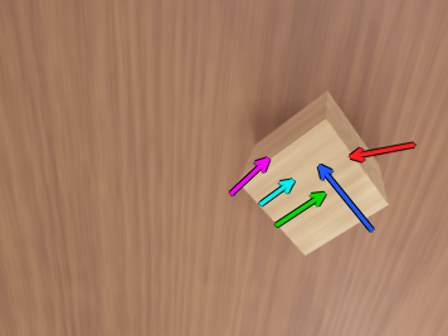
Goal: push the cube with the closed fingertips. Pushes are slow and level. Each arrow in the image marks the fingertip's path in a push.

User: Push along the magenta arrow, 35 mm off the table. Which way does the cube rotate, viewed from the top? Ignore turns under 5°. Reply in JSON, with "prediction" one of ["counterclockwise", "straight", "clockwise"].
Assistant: {"prediction": "clockwise"}
